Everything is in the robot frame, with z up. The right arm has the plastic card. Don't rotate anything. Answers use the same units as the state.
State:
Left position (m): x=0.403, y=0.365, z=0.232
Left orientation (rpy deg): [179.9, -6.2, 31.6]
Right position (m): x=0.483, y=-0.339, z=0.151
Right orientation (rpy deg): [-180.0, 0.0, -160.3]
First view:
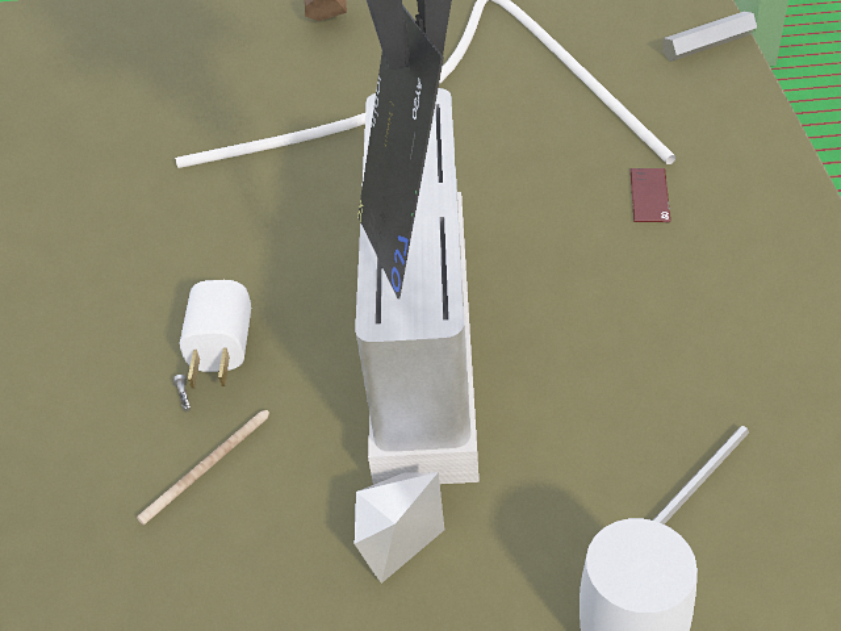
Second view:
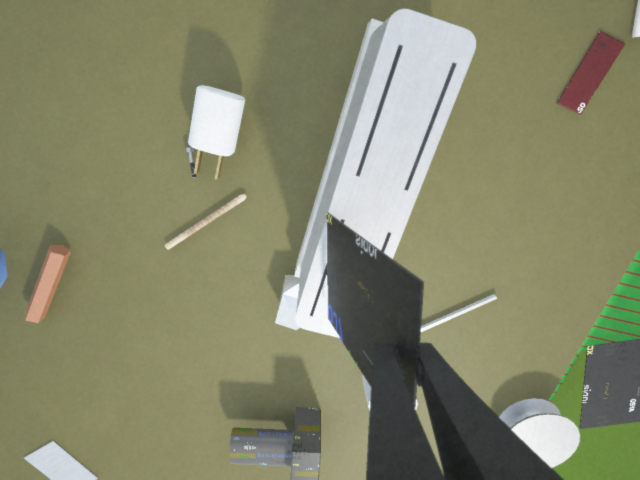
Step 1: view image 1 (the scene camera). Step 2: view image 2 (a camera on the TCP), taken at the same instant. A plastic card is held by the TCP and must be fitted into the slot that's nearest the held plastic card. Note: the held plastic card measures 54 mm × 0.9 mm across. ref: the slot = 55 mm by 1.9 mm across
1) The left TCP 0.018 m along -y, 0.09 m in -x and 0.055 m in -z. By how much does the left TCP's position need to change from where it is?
x=-0.090, y=-0.018, z=-0.055
